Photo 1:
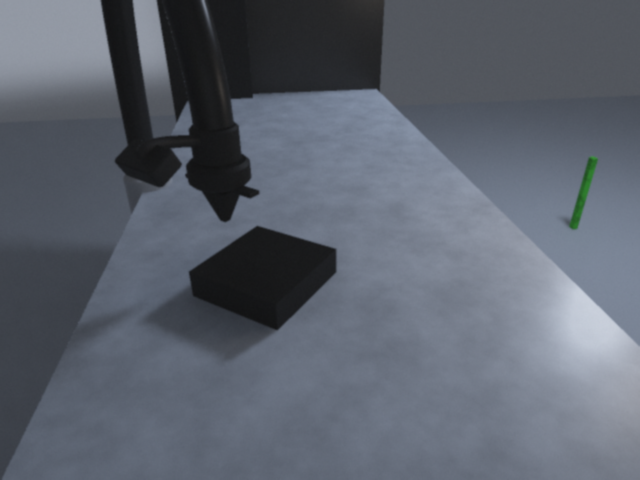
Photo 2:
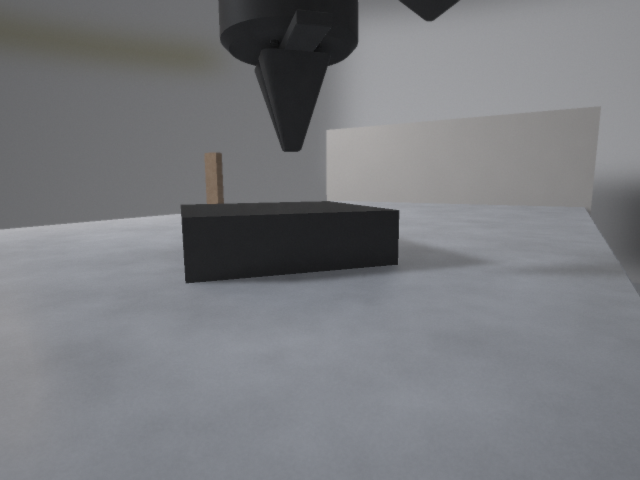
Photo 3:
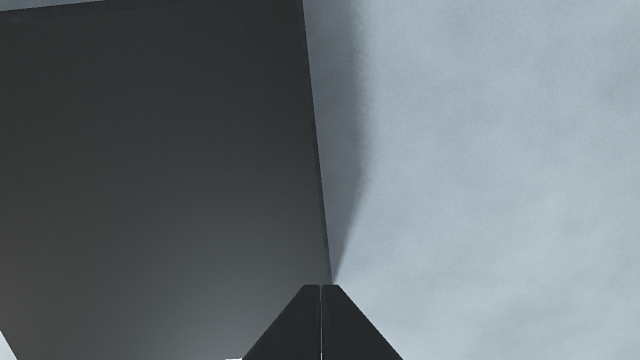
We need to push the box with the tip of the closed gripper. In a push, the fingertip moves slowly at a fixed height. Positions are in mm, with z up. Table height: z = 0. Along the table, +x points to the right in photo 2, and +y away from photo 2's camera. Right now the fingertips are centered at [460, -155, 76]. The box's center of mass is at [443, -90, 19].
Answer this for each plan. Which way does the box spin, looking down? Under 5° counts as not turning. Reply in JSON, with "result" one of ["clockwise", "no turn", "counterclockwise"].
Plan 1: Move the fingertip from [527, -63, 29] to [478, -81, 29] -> {"result": "no turn"}
